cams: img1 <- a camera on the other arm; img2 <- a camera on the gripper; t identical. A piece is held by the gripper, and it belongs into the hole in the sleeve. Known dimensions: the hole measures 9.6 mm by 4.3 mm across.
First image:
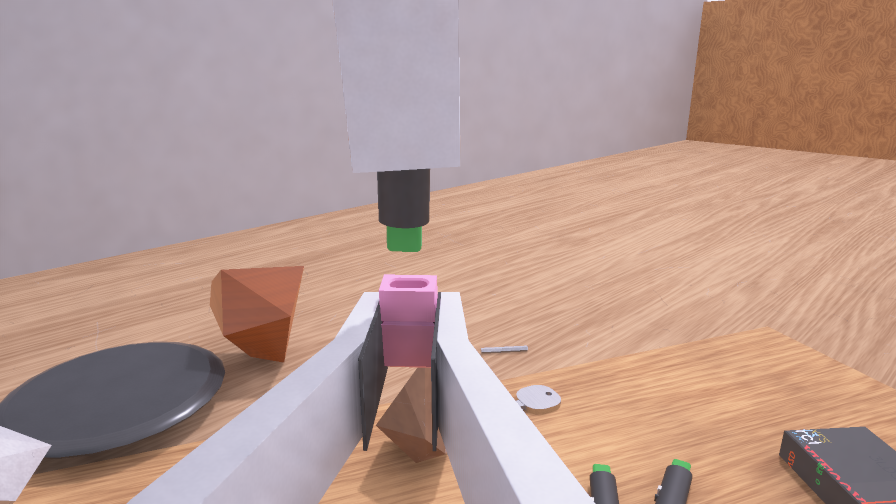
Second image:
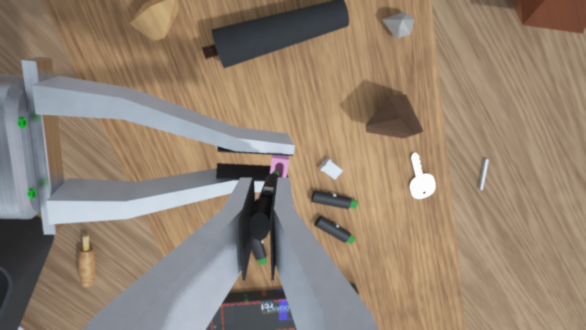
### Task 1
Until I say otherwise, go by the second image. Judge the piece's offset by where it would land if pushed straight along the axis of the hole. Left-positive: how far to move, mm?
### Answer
-1 mm
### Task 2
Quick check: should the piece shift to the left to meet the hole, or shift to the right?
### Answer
It should shift to the right.
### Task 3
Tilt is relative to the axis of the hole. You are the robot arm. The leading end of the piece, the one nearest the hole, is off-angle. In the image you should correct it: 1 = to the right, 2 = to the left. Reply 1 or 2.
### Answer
2
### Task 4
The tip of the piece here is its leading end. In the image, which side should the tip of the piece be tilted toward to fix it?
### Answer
Left
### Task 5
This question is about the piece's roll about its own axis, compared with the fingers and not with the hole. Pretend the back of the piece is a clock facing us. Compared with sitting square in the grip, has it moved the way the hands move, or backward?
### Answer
It has moved the way the hands move, 7°.
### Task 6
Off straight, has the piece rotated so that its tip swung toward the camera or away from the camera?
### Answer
Toward the camera
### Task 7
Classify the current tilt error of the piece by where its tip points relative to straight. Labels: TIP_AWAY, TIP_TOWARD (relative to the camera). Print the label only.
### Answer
TIP_TOWARD
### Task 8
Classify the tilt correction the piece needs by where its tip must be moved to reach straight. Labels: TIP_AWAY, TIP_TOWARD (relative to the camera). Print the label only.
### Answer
TIP_AWAY
